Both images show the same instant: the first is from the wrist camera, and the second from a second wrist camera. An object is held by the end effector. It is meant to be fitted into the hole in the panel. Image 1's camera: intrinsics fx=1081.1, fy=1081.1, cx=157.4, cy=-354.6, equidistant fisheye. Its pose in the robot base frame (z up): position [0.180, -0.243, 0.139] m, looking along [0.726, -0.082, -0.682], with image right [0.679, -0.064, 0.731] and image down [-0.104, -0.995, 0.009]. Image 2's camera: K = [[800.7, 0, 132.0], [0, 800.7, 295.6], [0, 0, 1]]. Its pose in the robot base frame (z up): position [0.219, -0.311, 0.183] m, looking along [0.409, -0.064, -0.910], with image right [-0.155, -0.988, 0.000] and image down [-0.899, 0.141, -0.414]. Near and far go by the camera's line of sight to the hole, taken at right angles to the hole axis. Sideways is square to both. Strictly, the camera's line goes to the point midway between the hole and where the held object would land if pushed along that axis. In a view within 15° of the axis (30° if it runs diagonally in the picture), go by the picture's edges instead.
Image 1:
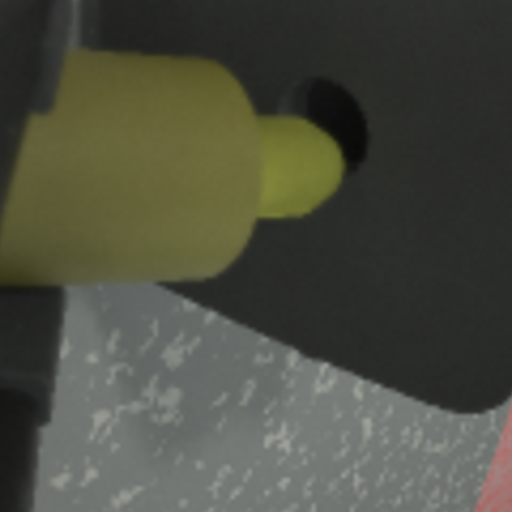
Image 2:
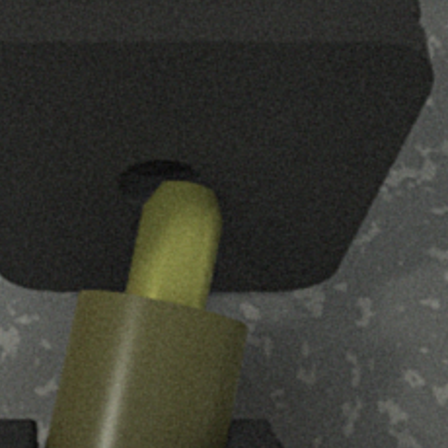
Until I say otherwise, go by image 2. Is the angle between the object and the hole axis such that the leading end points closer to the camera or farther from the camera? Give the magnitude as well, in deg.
Closer, 17 degrees
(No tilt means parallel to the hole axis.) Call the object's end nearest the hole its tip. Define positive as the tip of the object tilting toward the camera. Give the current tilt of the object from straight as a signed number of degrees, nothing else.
17
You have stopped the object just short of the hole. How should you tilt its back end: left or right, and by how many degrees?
Right, 13°
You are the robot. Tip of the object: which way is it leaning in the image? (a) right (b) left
a
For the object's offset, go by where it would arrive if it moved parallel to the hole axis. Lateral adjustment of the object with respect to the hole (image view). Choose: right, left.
Left
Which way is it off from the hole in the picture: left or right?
Right
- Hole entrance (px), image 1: (322, 128)
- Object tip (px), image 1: (320, 166)
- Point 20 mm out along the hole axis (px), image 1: (238, 170)
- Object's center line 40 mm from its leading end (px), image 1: (82, 167)
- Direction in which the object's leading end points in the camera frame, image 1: [0.84, 0.26, 0.47]
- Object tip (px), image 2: (188, 189)
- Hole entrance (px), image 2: (159, 185)
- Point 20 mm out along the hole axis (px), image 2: (161, 281)
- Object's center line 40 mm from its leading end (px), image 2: (144, 403)
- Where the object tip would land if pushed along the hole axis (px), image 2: (187, 180)
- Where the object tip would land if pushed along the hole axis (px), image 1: (327, 162)
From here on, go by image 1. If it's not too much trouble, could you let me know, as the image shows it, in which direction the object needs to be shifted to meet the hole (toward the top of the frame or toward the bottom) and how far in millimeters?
Toward the top of the frame, 4.9 mm
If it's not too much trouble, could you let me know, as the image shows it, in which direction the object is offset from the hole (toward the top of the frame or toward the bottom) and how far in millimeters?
Toward the bottom of the frame, 4.9 mm
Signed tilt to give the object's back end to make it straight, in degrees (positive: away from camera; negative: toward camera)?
-6°
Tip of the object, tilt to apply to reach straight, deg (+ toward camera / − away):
-6°
